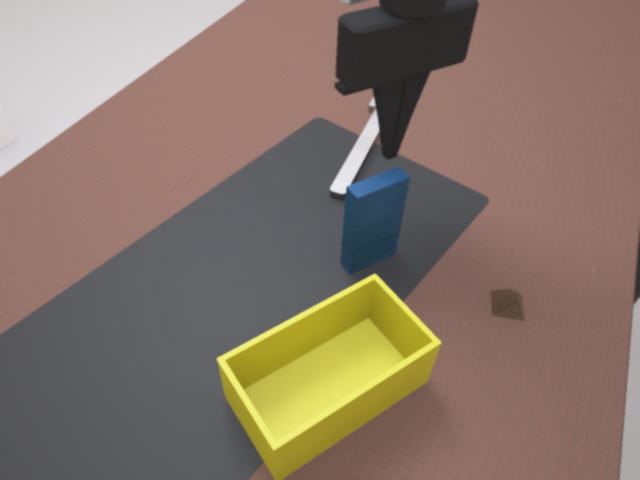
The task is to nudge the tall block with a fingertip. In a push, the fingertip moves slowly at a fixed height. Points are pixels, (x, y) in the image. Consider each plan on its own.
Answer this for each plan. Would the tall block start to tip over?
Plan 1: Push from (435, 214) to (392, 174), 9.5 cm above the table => Yes.
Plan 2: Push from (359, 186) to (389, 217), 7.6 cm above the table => Yes.
